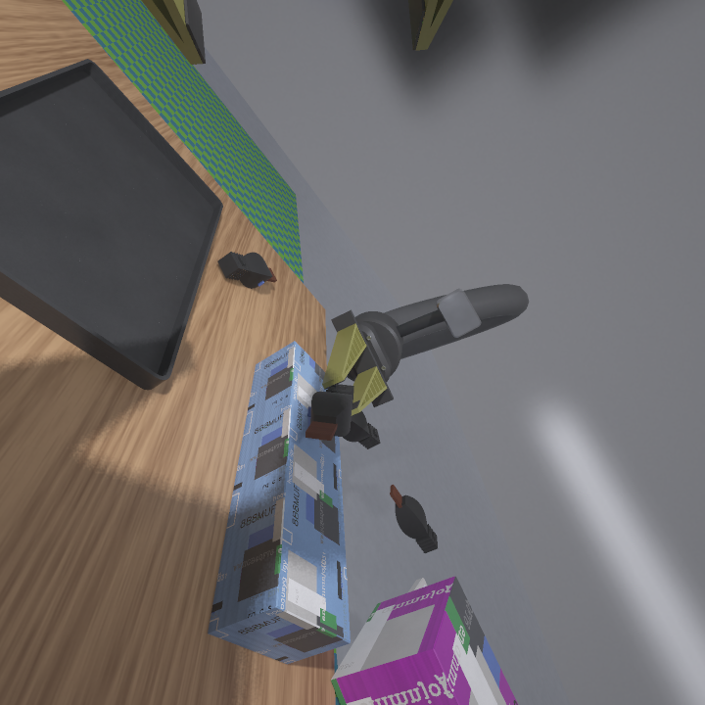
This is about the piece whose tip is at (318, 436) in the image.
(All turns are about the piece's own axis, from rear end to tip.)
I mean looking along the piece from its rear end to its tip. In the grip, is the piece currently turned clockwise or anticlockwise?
anticlockwise
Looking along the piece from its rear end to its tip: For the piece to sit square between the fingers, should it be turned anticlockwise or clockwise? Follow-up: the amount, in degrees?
clockwise, 30°
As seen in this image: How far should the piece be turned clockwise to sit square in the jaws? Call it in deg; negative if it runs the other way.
-30
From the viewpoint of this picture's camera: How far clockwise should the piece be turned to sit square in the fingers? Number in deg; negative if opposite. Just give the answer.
-30
